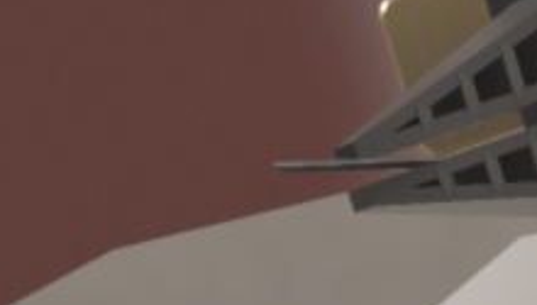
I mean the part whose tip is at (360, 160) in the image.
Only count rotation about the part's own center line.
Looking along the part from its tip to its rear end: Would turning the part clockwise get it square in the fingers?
No
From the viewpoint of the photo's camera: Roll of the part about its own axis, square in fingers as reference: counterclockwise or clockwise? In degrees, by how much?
Clockwise, 17°
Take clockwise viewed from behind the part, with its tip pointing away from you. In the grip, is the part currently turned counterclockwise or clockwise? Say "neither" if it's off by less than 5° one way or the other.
Counterclockwise
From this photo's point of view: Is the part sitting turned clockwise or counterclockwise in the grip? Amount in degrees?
Clockwise, 17°
